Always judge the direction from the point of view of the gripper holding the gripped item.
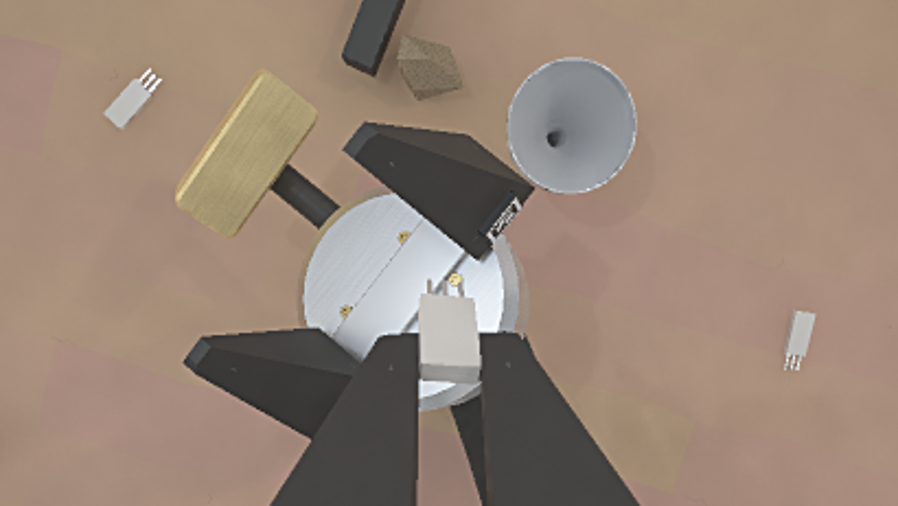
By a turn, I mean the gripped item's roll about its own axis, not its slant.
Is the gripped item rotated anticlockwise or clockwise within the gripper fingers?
clockwise
